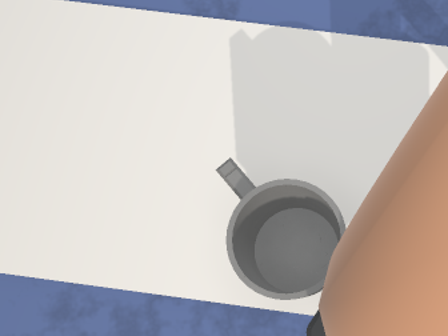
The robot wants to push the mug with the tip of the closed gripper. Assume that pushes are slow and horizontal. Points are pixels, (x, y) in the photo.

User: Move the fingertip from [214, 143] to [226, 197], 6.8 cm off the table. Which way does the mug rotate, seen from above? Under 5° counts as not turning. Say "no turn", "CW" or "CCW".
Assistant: CCW

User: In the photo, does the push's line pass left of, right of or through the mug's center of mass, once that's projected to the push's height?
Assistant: Left of it

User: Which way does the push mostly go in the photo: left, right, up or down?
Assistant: down
